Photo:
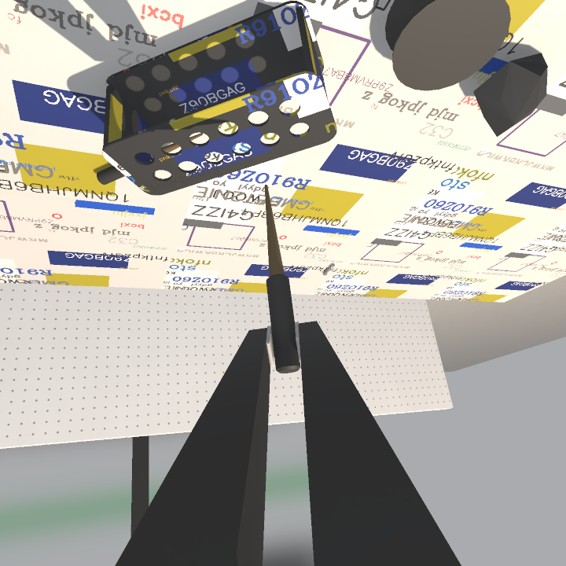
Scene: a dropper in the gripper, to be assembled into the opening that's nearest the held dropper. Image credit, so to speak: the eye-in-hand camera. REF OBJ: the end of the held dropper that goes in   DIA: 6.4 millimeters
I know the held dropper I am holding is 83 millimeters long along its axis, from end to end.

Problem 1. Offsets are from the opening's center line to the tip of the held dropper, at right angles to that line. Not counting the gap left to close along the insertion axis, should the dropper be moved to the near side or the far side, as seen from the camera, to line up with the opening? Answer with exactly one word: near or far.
near
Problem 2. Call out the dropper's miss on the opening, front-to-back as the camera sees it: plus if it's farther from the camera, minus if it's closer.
+1 mm
